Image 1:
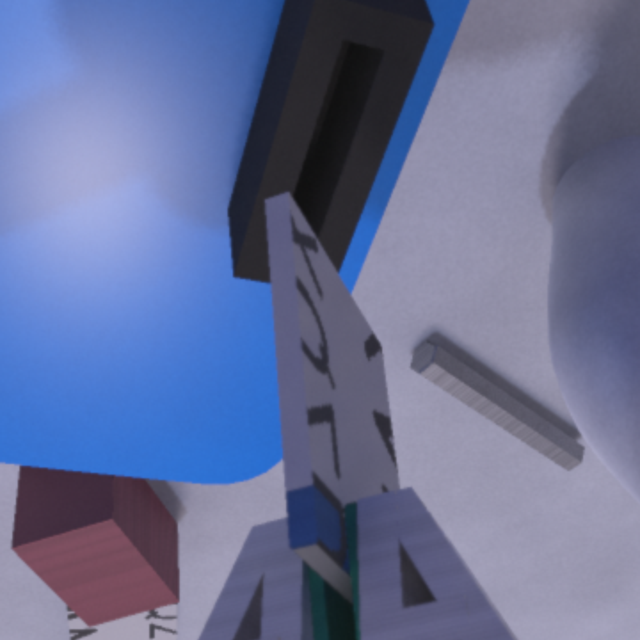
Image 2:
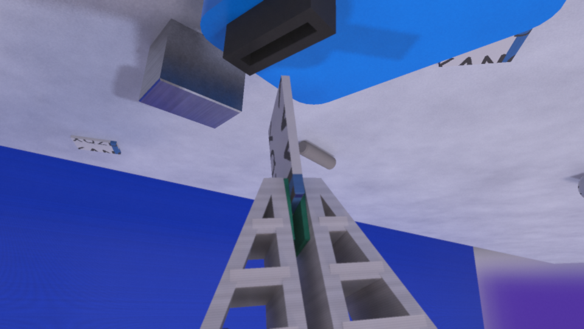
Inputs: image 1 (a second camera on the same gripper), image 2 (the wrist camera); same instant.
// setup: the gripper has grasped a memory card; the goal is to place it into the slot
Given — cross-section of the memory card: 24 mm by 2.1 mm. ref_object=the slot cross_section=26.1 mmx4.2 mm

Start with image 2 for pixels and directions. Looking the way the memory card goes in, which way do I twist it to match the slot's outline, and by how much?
Clockwise, 40°
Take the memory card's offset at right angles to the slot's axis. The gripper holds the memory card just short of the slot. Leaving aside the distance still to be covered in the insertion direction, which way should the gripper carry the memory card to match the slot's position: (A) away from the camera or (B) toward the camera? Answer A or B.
B
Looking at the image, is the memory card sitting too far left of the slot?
No
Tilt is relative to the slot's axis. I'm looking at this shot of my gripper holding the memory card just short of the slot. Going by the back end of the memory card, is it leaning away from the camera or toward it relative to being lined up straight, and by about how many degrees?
Toward the camera, 9°
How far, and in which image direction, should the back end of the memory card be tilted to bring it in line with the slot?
7° to the left
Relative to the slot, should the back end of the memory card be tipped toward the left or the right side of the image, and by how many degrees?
Toward the left side, 7 degrees
